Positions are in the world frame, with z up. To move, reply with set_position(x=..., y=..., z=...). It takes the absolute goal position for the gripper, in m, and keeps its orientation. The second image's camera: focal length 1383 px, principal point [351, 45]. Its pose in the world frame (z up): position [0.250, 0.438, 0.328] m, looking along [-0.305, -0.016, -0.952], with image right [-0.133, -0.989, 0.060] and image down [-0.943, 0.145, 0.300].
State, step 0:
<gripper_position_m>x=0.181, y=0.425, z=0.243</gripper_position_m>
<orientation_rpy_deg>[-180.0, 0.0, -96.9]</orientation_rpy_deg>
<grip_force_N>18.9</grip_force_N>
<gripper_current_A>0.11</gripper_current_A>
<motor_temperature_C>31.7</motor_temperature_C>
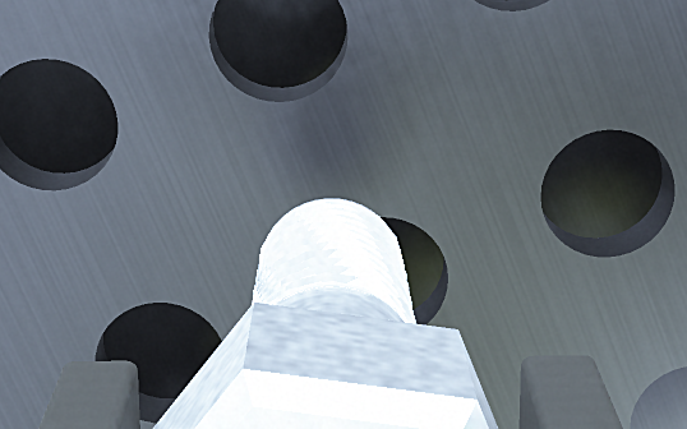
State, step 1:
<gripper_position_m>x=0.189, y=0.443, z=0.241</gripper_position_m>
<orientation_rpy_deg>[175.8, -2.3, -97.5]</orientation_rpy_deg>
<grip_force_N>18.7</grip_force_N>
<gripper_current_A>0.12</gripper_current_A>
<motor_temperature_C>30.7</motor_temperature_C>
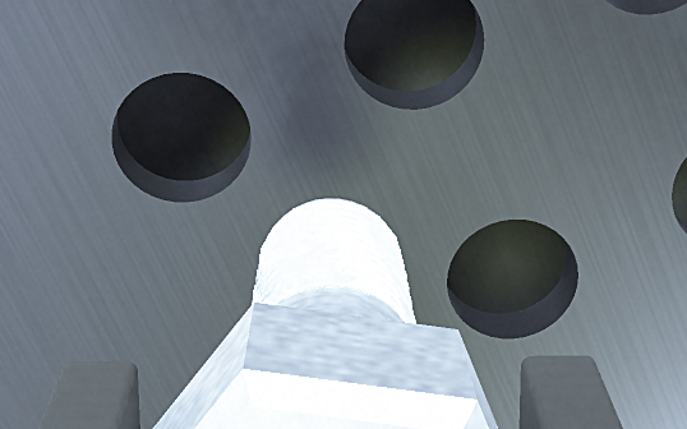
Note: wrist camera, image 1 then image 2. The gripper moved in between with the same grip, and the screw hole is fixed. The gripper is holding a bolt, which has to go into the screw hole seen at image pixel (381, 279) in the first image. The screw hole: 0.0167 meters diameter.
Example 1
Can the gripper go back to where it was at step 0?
set_position(x=0.181, y=0.425, z=0.243)
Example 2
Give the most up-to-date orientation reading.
[175.8, -2.3, -97.5]
